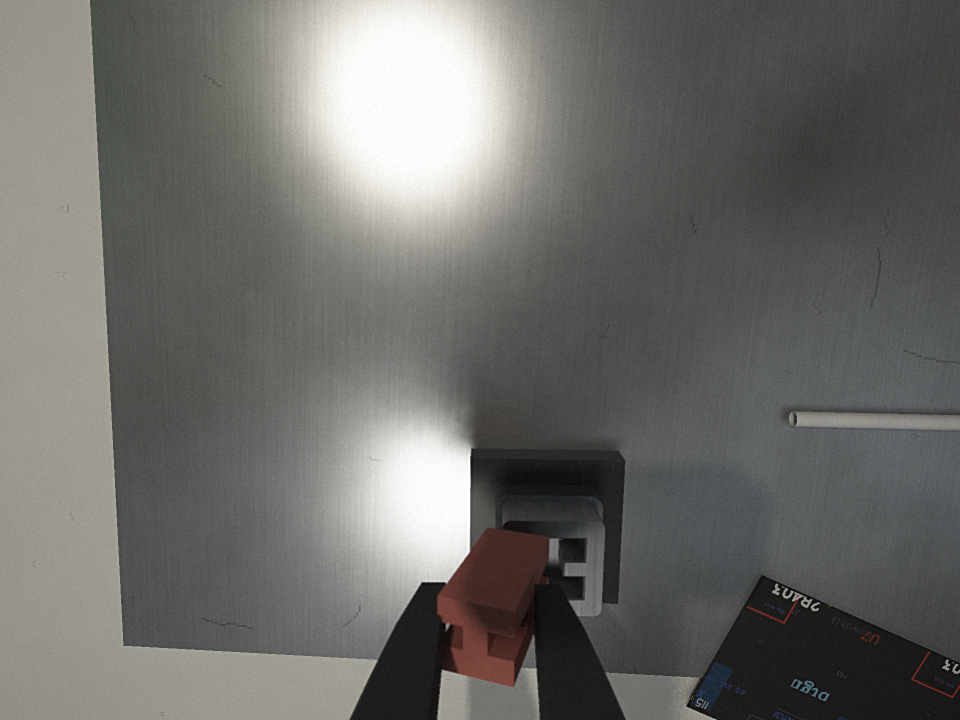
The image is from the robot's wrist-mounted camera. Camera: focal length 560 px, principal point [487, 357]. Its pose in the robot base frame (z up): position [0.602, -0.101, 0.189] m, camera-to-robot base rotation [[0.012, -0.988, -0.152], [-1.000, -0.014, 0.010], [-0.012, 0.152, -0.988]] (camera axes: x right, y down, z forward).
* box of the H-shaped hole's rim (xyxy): [520, 538, 585, 598]
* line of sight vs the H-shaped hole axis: 30 degrees
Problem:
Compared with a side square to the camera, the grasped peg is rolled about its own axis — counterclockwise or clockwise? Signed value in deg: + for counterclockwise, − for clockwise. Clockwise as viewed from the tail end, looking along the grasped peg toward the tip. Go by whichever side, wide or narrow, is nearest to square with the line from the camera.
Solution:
24
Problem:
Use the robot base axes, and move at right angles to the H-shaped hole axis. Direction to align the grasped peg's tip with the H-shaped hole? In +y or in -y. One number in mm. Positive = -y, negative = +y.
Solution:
10.8
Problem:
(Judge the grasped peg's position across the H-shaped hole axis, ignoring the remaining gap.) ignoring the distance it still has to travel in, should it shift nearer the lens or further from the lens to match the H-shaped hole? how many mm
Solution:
further from the lens, 6.6 mm
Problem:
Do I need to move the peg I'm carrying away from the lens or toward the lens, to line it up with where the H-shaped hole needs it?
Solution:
I need to move it away from the lens.
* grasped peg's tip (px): [517, 562]
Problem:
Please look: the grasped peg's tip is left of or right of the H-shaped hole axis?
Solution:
left
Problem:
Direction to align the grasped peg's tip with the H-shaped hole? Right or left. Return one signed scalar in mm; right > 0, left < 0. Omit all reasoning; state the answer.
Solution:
9.9
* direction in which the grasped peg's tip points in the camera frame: [0.31, -0.14, 0.94]
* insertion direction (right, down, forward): [0.01, -0.15, 0.99]
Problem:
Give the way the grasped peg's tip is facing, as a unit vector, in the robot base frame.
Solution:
[0.00, -0.30, -0.96]
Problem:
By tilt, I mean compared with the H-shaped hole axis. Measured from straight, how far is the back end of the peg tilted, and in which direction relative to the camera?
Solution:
3°, toward the camera
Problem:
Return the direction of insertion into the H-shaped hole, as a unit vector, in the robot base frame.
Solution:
[0.00, 0.00, -1.00]
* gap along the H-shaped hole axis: 5.6 mm
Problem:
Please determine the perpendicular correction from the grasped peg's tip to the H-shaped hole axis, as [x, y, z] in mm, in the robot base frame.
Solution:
[-5.1, -10.8, 0.0]
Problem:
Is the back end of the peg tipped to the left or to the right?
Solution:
left
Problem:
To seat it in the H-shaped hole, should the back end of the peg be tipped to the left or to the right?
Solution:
right
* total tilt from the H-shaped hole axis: 17 degrees
